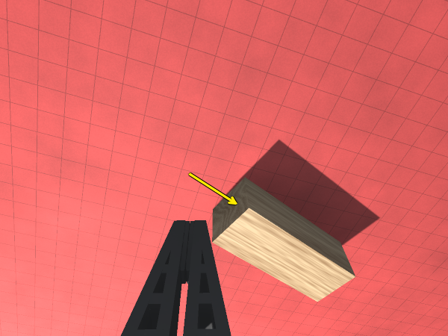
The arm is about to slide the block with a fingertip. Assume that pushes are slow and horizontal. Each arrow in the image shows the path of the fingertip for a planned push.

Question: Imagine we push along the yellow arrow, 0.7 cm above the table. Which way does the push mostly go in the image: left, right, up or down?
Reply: right

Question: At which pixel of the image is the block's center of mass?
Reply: [282, 242]

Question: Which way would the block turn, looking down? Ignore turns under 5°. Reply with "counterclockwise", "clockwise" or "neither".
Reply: neither
